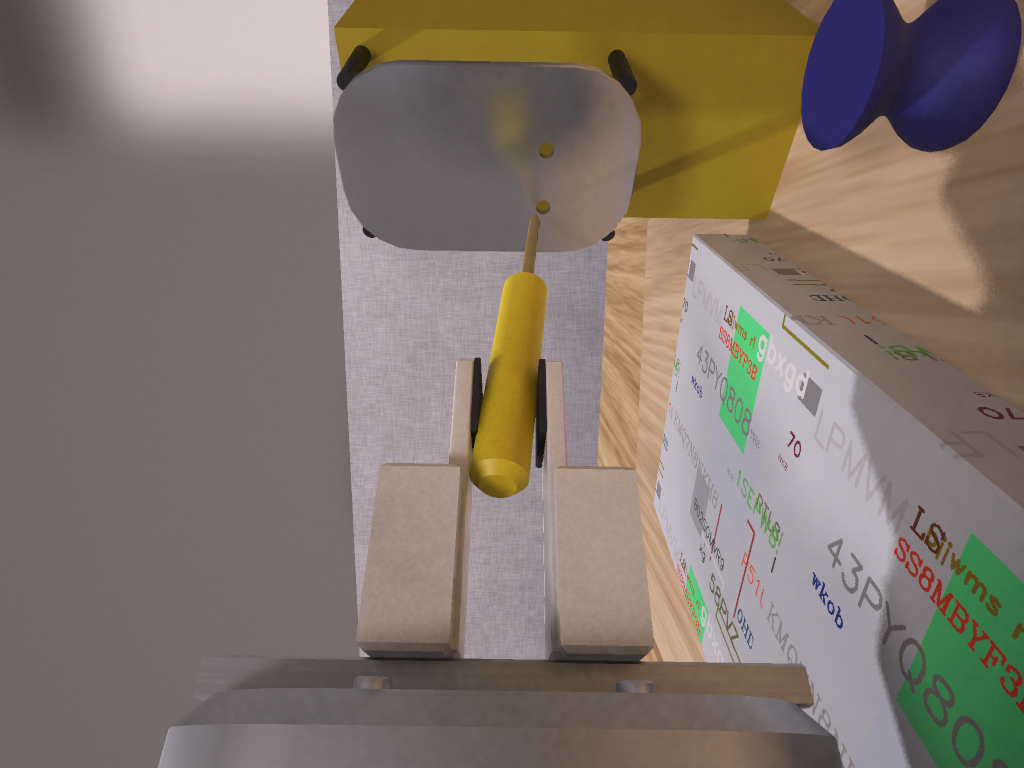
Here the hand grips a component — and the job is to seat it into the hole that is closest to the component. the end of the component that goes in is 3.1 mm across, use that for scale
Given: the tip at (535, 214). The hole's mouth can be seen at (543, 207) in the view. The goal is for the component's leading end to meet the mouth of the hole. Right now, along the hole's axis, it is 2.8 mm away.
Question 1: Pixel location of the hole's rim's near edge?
(542, 200)

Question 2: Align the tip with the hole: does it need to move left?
No

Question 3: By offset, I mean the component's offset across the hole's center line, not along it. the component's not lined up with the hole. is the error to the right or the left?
to the left

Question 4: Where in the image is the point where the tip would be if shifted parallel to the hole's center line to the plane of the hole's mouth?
(535, 209)

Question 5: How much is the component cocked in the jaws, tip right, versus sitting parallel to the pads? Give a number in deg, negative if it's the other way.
5

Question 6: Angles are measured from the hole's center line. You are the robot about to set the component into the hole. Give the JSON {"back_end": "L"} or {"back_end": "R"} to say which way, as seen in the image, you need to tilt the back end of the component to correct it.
{"back_end": "R"}

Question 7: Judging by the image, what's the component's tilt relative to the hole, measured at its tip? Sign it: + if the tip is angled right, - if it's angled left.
6°

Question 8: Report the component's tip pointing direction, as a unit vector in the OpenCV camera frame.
[0.10, -0.70, 0.71]

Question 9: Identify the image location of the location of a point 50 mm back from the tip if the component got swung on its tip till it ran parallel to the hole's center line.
(541, 321)
